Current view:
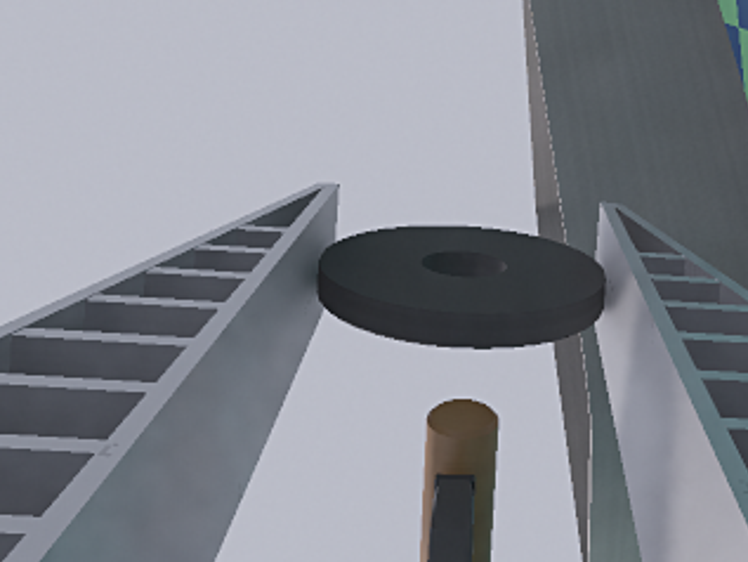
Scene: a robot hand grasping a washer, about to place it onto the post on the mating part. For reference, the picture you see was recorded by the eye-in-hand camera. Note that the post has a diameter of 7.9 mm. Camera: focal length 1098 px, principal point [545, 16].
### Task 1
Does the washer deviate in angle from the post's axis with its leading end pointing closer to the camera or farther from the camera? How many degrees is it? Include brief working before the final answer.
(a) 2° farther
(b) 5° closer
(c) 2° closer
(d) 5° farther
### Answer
Leading end at [461, 295]
10 mm back along its center line: [467, 221]
If it were straight, that would be at [465, 223]
The difference has a component of 2.3 px farther from the camera
At about 2.66 px/mm, that's 2.3 / 2.66 = 0.9 mm
Its back end leans asin(0.9 / 10) = 5° that way, so its leading end points closer to the camera
=> b

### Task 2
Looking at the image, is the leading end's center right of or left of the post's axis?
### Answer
left

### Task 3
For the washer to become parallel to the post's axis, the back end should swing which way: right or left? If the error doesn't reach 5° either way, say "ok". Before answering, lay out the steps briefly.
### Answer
Leading end at [461, 295]
10 mm back along its center line: [467, 221]
If it were straight, that would be at [465, 223]
The difference has a component of 1.7 px right
At about 7.65 px/mm, that's 1.7 / 7.65 = 0.2 mm
Its back end leans asin(0.2 / 10) = 1° that way, so its leading end points left
=> ok

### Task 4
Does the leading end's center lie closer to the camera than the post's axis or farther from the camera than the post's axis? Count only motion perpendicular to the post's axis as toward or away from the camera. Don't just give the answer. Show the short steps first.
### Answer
Leading end at [461, 295], post at [463, 414]
Gap along the axis ≈ 1.8 mm
Pushed straight on, it lands at [460, 308]
Its miss has a component of 104.6 px farther from the camera
Scale that way ≈ 3.89 px/mm
Offset = 104.6 / 3.89 = 26.9 mm
=> farther
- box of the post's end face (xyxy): [431, 398, 494, 431]
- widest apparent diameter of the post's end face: 62 px
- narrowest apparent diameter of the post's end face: 32 px
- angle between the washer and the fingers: 90°
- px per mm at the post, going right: 9.2
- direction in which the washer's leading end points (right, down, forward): [-0.08, 0.99, 0.07]
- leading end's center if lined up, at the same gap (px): [463, 398]
